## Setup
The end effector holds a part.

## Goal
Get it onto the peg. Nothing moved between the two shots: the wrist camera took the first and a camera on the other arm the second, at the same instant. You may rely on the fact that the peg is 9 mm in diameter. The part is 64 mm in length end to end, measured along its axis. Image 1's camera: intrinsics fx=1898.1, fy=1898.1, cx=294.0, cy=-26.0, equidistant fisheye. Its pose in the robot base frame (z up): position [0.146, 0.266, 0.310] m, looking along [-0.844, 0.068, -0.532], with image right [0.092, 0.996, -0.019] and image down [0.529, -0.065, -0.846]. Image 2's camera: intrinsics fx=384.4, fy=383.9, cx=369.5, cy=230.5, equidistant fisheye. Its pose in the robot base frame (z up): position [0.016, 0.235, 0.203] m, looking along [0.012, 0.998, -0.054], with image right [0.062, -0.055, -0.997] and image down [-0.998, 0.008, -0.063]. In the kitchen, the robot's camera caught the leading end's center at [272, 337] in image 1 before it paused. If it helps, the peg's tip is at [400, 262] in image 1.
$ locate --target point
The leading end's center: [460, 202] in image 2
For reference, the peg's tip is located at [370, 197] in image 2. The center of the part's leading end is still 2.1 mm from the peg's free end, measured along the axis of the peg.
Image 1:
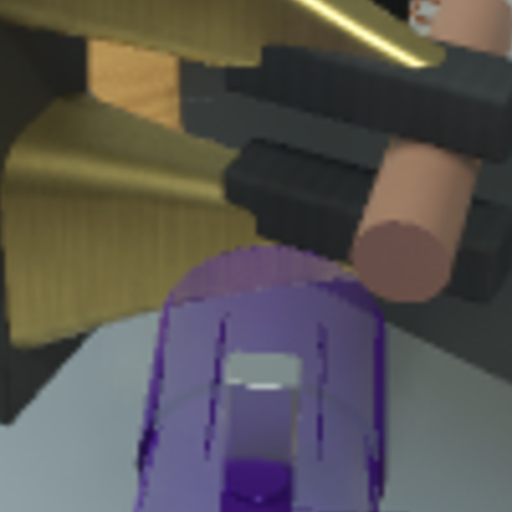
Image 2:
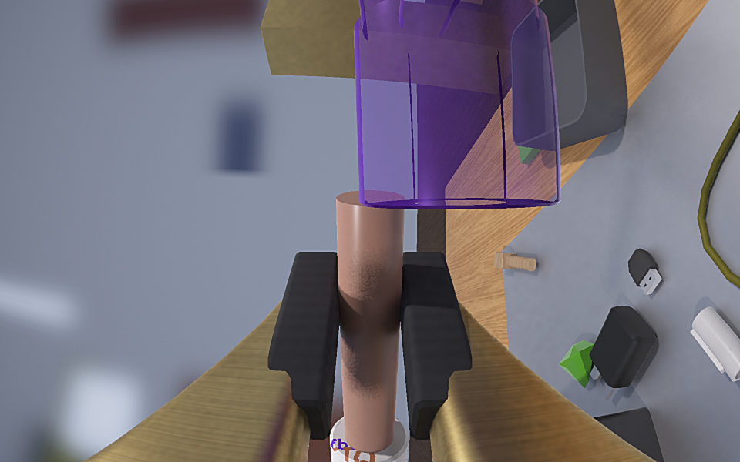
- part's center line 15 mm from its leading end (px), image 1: [263, 444]
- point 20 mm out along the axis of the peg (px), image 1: [353, 408]
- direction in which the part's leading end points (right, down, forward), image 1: [0.04, -0.44, 0.90]
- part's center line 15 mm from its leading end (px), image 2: [453, 61]
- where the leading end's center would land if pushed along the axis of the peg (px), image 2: [458, 221]
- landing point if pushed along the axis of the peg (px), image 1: [277, 323]

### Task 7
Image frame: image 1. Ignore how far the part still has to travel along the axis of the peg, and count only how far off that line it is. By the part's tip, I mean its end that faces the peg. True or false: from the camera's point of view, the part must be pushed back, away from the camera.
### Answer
False

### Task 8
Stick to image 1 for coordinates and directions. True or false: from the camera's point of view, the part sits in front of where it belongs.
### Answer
False

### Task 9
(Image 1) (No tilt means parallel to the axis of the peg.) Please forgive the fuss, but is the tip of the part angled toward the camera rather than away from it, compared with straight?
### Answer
No

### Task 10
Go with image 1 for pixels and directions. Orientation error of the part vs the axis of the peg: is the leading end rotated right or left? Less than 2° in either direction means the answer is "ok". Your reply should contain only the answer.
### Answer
left

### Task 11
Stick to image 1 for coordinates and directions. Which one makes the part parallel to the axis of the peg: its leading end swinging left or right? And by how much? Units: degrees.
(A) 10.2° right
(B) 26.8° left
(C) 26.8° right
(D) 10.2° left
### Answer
A

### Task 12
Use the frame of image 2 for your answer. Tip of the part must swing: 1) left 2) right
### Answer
1

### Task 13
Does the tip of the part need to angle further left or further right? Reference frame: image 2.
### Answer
Further left
